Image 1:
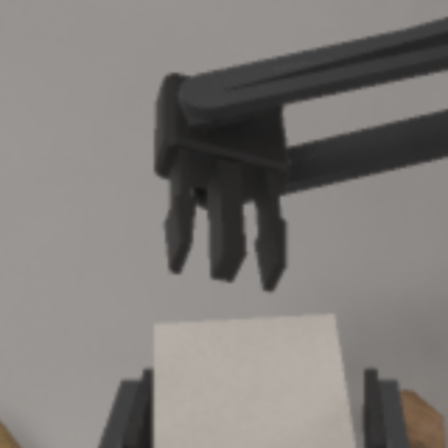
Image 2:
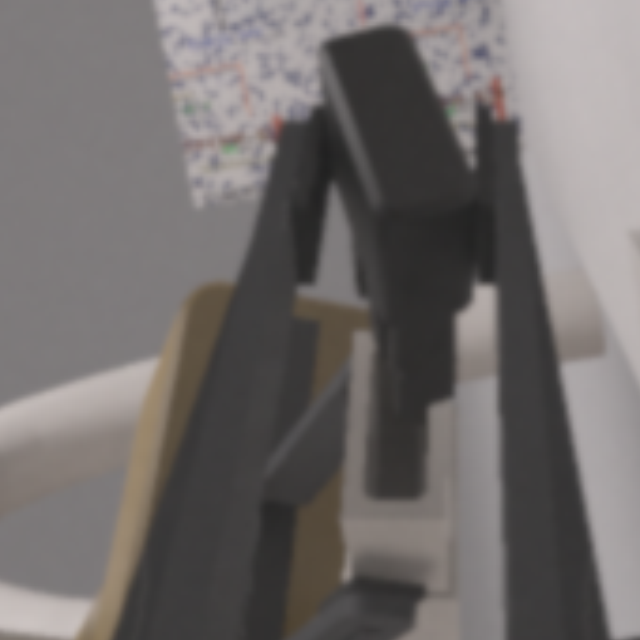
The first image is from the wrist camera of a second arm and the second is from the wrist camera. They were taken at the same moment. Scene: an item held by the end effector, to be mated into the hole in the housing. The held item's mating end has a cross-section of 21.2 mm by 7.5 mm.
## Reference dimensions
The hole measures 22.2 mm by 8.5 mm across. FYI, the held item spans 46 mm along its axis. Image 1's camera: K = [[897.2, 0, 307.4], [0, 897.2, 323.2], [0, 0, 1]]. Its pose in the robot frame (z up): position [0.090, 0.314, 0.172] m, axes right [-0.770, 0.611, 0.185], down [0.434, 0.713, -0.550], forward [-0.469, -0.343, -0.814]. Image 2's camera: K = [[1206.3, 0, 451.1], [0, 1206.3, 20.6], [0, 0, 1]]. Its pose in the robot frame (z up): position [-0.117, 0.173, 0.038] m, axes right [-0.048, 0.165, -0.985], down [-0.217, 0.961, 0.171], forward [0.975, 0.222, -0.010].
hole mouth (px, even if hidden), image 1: (245, 346)
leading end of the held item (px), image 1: (228, 268)
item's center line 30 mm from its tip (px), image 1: (222, 155)
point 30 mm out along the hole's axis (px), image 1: (235, 214)
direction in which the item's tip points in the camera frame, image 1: [0.10, 0.76, -0.64]
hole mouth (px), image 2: (397, 419)
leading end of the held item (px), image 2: (403, 340)
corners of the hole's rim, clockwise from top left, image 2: (371, 346), (430, 347), (427, 500), (362, 499)
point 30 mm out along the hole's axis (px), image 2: (388, 304)
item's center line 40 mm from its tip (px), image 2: (395, 148)
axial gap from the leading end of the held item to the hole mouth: 18 mm
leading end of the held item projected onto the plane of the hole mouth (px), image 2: (408, 407)
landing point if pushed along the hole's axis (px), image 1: (234, 352)
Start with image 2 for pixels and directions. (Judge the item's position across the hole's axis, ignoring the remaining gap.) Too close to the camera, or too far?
Too far.
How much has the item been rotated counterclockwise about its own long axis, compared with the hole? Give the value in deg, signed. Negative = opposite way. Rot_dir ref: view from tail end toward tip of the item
19.8
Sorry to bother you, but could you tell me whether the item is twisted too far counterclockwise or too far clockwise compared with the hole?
Counterclockwise
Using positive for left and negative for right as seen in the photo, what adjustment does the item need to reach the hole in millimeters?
+2 mm
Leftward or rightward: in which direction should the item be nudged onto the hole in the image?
Leftward
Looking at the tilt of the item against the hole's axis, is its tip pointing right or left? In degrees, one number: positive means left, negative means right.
0.8
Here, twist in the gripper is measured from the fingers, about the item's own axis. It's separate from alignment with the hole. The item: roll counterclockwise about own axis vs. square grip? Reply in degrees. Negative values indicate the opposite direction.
19.8
